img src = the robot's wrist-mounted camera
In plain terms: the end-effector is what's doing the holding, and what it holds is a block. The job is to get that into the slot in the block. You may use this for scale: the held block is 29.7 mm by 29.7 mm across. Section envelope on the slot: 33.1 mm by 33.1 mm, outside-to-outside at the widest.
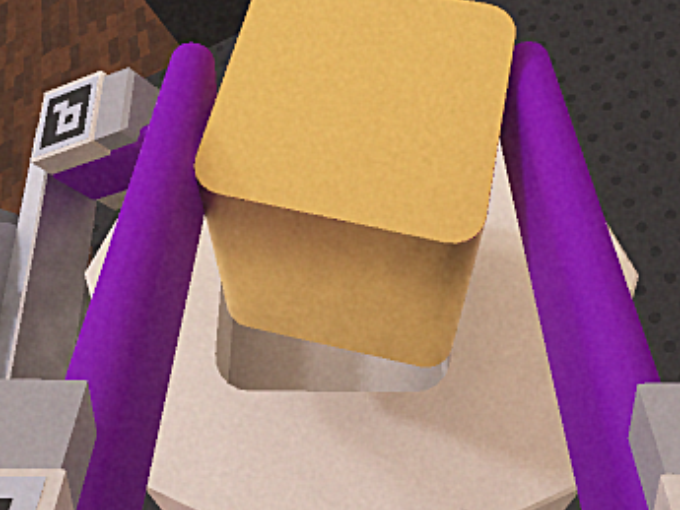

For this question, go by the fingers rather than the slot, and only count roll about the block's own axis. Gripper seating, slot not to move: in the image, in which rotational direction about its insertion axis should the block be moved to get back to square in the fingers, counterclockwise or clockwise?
Counterclockwise
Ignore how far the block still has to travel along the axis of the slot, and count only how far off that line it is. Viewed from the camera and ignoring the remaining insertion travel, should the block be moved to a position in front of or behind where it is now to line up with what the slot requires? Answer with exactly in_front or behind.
behind
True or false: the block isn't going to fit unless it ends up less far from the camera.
False
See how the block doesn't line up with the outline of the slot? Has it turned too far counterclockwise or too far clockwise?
clockwise
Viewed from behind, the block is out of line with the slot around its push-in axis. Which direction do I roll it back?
Counterclockwise
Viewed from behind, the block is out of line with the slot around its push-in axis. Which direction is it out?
Clockwise
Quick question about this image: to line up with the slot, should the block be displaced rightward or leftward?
It should be displaced leftward.
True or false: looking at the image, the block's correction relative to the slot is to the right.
False
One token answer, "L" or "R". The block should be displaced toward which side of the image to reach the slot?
L
